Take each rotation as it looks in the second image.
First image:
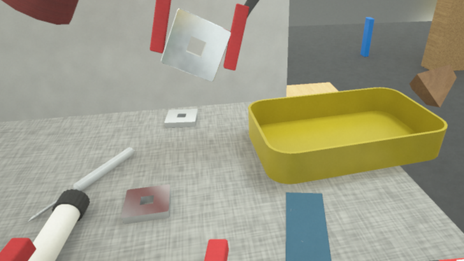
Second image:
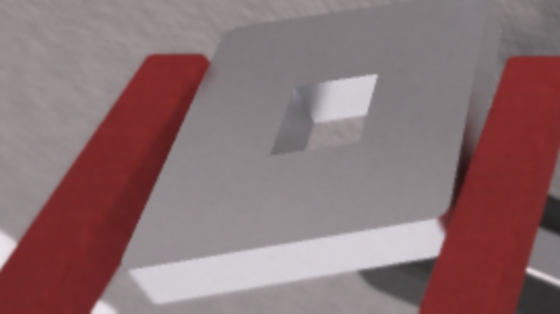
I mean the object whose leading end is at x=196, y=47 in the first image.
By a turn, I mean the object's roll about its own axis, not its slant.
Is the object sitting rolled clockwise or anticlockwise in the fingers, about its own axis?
Anticlockwise
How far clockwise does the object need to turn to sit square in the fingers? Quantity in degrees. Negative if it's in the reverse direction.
+9
